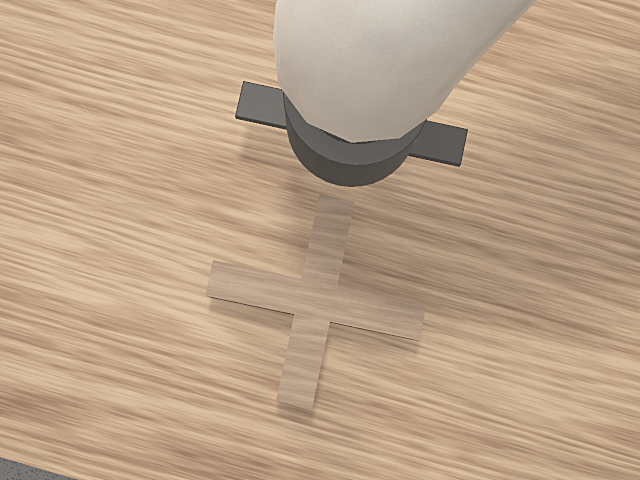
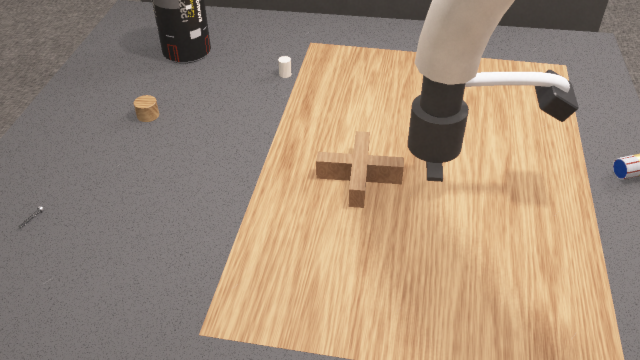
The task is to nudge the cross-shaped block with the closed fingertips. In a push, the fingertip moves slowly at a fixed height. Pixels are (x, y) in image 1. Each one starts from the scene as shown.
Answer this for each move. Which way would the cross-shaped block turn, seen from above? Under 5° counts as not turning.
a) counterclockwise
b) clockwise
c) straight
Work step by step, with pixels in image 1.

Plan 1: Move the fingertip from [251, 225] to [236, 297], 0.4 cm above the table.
Center of mass: [315, 301]
Looking along the push, its line passes 4.0 cm right of the center of mass.
Pushing on the right turns it counterclockwise.
Answer: a

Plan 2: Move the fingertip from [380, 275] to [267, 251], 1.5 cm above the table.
Center of mass: [315, 301]
Looking along the push, its line passes 1.9 cm right of the center of mass.
Pushing on the right turns it counterclockwise.
Answer: a

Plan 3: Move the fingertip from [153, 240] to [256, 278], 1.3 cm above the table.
Center of mass: [315, 301]
The line of the push goes through the center of mass.
That leaves almost no lever to turn it.
Answer: c

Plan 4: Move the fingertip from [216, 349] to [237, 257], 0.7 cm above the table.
Center of mass: [315, 301]
Looking along the push, its line passes 4.4 cm left of the center of mass.
Pushing on the left turns it clockwise.
Answer: b

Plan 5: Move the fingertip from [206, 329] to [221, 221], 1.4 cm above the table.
Center of mass: [315, 301]
Looking along the push, its line passes 5.2 cm left of the center of mass.
Pushing on the left turns it clockwise.
Answer: b
